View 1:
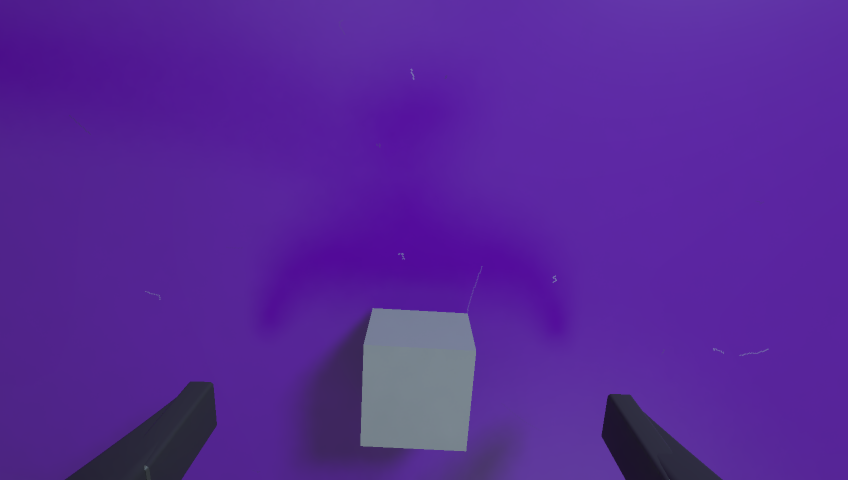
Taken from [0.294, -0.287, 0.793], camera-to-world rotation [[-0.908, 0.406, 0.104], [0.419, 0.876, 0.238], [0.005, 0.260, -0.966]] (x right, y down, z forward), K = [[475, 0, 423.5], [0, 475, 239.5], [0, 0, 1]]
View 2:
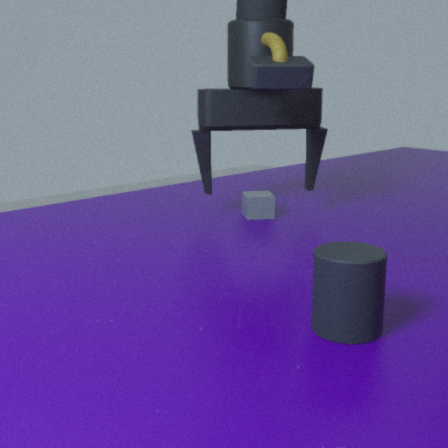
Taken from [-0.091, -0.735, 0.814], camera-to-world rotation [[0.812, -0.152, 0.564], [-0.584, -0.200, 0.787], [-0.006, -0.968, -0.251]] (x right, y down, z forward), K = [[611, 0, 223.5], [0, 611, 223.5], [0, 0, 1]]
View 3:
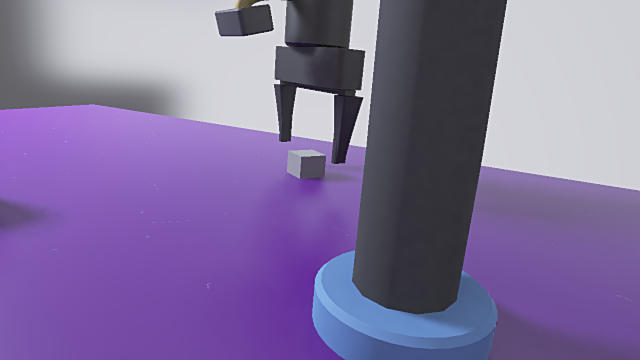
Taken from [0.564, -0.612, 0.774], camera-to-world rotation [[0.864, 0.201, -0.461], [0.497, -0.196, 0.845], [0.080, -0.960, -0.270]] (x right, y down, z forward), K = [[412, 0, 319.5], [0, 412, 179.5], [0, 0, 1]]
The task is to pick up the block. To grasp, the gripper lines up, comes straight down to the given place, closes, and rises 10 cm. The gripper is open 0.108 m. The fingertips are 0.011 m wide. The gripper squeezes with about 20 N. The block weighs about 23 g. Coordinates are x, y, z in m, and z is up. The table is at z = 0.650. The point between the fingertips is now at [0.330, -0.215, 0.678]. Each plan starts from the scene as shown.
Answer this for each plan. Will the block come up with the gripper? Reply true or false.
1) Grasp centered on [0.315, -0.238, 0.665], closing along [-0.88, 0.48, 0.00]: false
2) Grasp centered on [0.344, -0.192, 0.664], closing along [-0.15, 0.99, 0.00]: false
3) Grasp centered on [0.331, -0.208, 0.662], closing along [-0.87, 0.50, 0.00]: true
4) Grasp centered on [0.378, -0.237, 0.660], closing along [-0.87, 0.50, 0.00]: false
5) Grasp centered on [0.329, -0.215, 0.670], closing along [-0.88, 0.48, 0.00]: true
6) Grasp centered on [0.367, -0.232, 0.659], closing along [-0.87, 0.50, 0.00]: false
